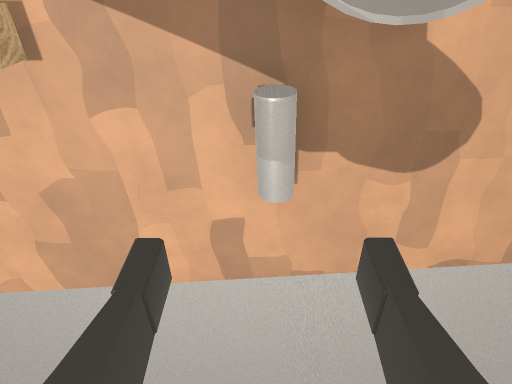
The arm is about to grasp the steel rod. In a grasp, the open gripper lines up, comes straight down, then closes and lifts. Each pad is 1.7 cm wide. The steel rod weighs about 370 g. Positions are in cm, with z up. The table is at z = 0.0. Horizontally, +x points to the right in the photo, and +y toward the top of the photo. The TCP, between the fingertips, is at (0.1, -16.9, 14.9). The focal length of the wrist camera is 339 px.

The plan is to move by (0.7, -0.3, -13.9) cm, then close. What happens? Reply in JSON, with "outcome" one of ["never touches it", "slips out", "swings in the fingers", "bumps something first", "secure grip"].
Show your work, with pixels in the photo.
Open fingertips: (225, 114) and (319, 113)
Their height above the table: 1.0 cm
Way in: clear.
The fingers overlap it by 1.8 cm from their tips.
Width at the pads: 2.8 cm
Once gripped, the pads press on it head-on.
Weight: about 370 g
Center of mass: (275, 146), 2.2 cm horizontally from the middle of where it's gripped
The pads can hold that.
Answer: {"outcome": "secure grip"}
